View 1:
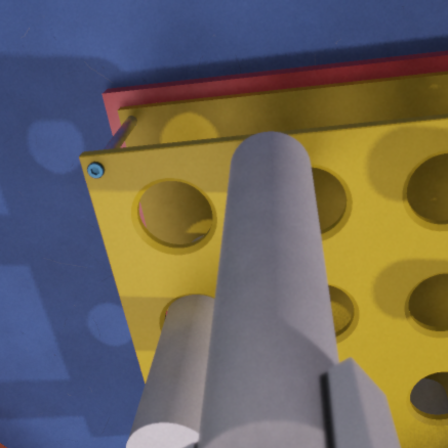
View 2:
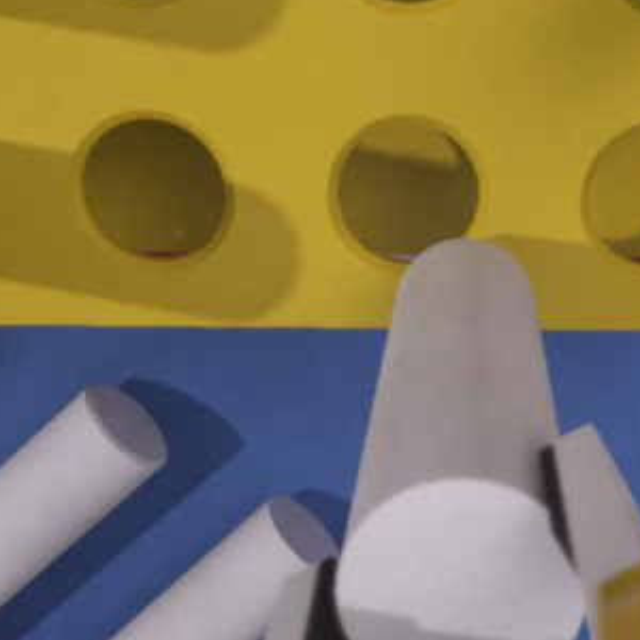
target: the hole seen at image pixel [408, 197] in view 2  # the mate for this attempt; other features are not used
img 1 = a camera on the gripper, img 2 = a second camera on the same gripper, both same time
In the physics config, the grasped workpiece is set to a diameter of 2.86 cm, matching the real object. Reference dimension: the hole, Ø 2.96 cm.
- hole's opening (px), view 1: (308,205)
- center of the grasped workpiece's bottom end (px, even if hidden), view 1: (270,168)
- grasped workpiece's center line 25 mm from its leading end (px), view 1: (270,201)
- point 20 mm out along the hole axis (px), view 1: (309,229)
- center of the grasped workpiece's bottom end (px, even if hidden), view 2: (465,305)
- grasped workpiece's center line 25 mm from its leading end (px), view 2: (464,339)
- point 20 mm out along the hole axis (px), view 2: (407,222)
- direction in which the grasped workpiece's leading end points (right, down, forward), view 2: [-0.01, -0.38, 0.93]
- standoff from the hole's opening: 9.0 mm
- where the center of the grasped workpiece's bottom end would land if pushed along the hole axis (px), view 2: (464,292)
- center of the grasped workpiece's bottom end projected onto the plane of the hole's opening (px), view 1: (271,158)
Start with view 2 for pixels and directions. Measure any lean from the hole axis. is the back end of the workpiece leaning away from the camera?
no
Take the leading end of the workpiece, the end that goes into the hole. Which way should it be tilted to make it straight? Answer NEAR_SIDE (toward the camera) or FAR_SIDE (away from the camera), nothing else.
NEAR_SIDE
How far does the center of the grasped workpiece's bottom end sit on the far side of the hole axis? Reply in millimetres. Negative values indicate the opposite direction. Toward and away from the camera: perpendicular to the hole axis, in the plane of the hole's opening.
20.6
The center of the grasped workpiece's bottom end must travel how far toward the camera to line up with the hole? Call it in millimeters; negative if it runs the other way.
20.6
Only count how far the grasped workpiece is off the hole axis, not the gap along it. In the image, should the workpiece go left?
Yes
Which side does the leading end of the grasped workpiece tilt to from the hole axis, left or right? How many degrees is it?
2° right
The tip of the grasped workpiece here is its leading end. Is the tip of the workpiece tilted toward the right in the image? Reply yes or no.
yes
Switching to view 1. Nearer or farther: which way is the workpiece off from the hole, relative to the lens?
Nearer
